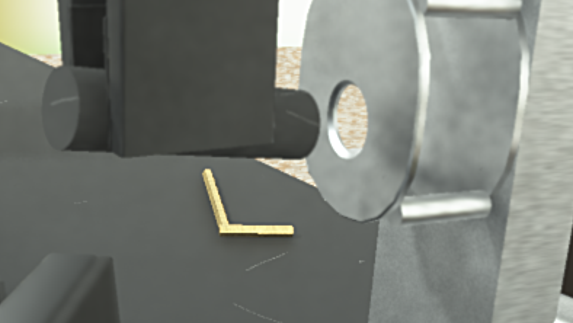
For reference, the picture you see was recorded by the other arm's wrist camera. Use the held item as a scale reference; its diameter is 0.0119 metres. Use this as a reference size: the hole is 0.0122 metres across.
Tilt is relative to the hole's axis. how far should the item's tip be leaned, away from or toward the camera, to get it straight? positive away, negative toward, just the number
-10°
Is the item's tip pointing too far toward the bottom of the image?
Yes
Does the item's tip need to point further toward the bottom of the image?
No
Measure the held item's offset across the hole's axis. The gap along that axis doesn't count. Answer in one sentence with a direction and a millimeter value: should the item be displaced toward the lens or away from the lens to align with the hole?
It should be displaced 3 mm away from the lens.
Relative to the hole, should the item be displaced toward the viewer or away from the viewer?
Away from the viewer
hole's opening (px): [346, 119]
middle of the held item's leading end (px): [298, 125]
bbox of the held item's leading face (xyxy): [277, 89, 320, 160]
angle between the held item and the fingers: 81°
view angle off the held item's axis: 52°
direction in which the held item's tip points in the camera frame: [0.73, -0.01, 0.69]
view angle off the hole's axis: 59°
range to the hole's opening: 18.0 cm
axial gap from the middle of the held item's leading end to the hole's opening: 11 mm
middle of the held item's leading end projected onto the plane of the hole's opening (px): [355, 122]
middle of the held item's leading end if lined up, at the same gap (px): [290, 121]
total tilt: 11°
